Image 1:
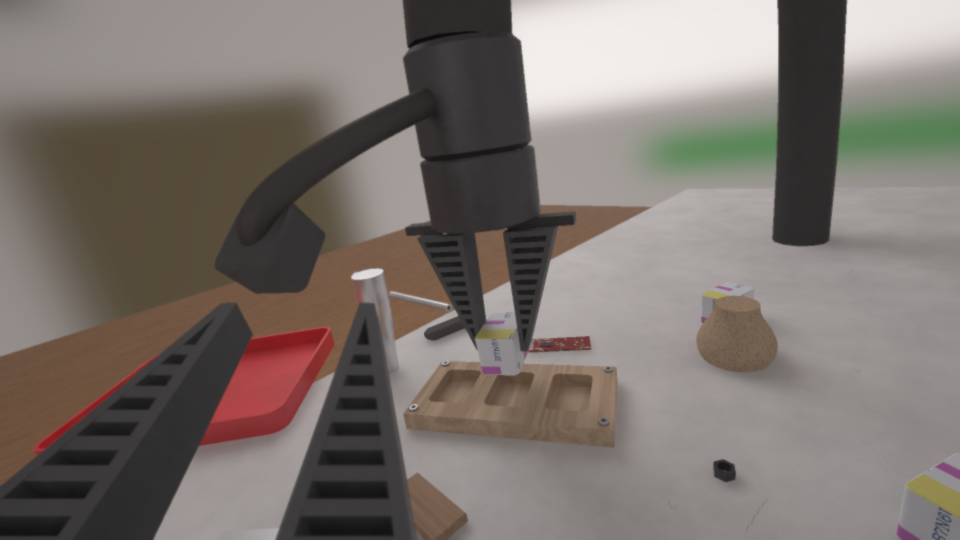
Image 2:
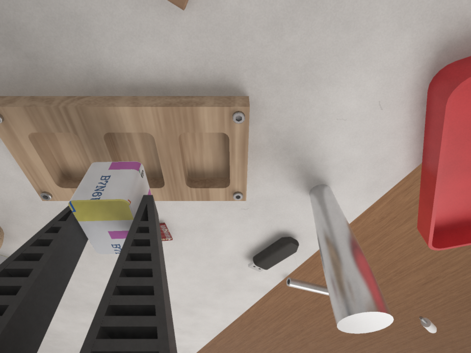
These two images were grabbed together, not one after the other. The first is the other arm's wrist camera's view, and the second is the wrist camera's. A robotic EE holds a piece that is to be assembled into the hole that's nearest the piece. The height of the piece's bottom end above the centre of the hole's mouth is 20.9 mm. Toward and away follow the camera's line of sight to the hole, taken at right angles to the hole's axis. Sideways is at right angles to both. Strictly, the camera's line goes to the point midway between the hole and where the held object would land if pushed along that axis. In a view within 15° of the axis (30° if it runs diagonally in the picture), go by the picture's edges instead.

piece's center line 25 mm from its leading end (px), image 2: [111, 227]
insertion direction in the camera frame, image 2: [0.00, -0.65, 0.76]
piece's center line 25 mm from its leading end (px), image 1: [501, 326]
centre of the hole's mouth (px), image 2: [136, 162]
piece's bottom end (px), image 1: [507, 359]
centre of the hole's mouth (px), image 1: [510, 388]
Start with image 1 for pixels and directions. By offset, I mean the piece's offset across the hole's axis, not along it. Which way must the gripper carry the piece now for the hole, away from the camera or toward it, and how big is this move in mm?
Toward the camera, 2.0 mm.
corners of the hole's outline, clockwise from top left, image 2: [101, 132], [153, 132], [165, 188], [122, 188]
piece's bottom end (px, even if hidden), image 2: [126, 190]
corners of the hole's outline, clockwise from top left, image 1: [499, 371], [535, 372], [523, 407], [482, 404]
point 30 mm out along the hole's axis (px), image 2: [119, 199]
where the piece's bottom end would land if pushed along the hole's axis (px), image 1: [511, 386]
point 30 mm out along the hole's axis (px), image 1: [504, 349]
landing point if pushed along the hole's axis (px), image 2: [137, 165]
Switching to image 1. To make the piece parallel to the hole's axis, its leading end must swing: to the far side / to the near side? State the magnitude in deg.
far side, 1°
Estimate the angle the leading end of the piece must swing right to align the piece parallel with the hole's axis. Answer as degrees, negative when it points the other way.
-2
